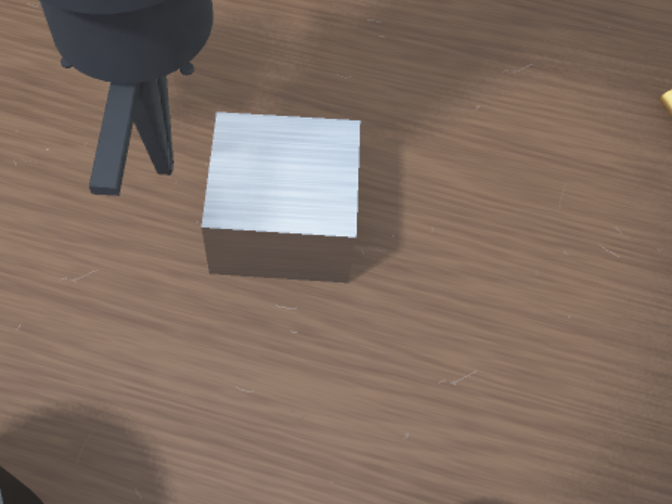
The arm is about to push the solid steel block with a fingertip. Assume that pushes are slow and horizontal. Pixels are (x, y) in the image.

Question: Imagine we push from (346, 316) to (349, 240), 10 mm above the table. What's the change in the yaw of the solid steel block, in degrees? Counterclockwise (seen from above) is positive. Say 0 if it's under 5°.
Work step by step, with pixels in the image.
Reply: In the image, it goes mostly up.
The center of mass is at (283, 198). Projected to the push's height, it's at (283, 212).
The push's line passes right of the center of mass.
Pushing up, right of the center of mass, turns it counterclockwise.
Answer: 26
